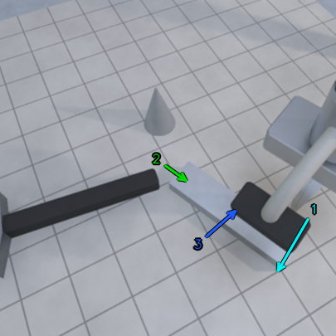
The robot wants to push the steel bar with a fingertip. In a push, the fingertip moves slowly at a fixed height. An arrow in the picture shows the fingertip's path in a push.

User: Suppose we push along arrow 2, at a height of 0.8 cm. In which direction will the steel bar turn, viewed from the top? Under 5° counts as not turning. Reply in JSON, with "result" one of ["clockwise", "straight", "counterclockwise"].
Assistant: {"result": "straight"}
